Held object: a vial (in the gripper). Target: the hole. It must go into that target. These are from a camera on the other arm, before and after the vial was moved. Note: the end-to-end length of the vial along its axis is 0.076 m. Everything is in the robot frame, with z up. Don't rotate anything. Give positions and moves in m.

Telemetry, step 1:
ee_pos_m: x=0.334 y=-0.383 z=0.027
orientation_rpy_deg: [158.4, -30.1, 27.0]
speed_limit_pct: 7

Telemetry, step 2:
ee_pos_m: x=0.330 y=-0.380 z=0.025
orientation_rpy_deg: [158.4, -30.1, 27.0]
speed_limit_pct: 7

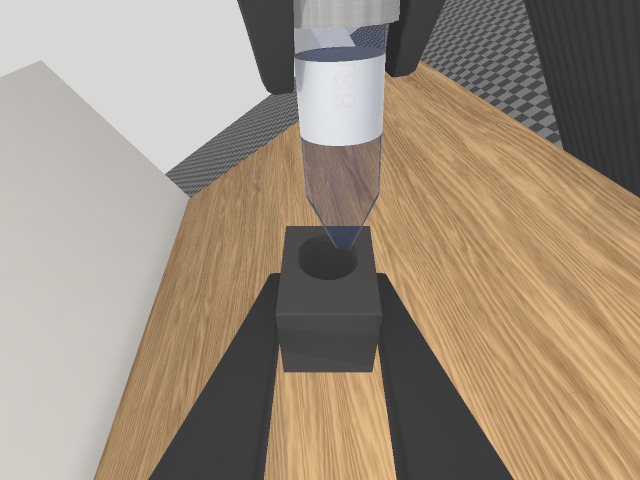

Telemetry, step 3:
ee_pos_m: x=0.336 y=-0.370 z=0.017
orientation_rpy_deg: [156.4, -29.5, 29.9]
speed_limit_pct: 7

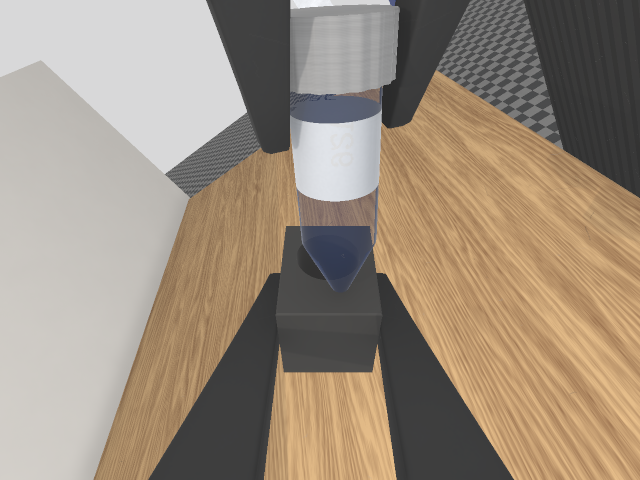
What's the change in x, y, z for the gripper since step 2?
x=0.006 y=0.010 z=-0.008
